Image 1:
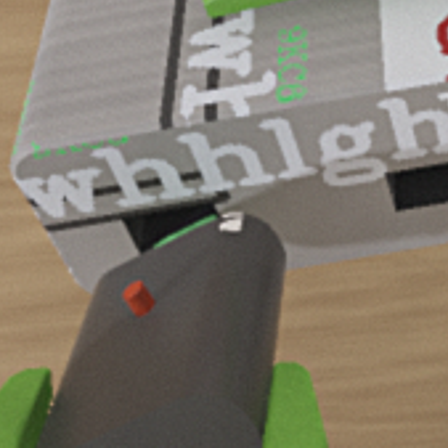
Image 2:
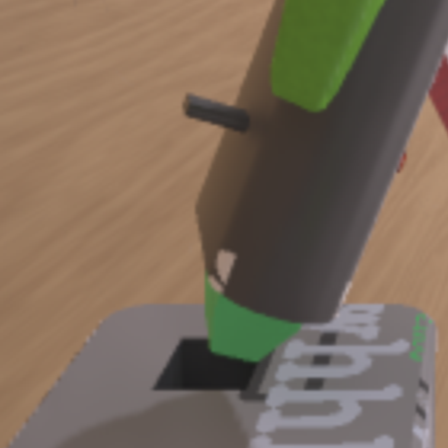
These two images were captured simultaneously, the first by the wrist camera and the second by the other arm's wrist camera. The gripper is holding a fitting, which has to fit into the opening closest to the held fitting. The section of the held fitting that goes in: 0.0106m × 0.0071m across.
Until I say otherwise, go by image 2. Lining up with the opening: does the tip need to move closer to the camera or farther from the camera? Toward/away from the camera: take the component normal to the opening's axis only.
Farther

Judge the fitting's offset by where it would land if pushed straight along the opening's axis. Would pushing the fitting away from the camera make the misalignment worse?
No

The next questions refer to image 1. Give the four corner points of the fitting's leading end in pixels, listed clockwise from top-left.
[169, 236], [213, 215], [229, 240], [186, 261]

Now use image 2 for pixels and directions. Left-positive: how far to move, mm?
1 mm

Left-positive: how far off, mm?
-1 mm

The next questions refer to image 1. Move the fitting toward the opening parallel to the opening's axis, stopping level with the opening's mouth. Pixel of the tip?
[201, 212]

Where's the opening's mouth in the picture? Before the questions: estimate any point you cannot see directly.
[176, 229]

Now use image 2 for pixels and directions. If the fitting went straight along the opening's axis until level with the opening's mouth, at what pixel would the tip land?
[231, 380]

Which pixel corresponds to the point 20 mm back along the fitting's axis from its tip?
[318, 119]

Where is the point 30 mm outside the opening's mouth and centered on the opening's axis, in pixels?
[207, 13]

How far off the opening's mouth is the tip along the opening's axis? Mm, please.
4 mm

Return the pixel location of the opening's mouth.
[212, 362]

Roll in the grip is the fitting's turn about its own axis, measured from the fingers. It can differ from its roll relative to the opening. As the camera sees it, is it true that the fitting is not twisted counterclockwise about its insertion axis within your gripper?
No

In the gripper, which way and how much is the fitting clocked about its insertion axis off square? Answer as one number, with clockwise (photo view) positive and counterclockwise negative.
-27.7°

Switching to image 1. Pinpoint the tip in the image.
[199, 238]

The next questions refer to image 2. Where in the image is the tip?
[230, 339]

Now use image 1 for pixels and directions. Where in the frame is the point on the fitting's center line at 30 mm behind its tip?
[151, 433]

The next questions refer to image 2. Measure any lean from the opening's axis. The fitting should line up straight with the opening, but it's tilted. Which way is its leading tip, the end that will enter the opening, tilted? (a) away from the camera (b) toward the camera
a

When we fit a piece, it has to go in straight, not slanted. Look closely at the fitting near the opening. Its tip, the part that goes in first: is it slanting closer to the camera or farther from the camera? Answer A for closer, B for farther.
B

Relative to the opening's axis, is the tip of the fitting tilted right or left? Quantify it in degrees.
Left, 20.8°

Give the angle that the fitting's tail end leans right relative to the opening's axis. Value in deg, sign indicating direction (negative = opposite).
20.8

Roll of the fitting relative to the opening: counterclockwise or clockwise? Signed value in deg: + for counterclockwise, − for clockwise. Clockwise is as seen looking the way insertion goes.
16.7

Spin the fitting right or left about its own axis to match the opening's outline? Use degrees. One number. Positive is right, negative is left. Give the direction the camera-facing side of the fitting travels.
-16.7

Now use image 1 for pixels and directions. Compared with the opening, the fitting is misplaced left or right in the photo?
Right

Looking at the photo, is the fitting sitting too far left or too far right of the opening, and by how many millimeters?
Too far right, 3 mm
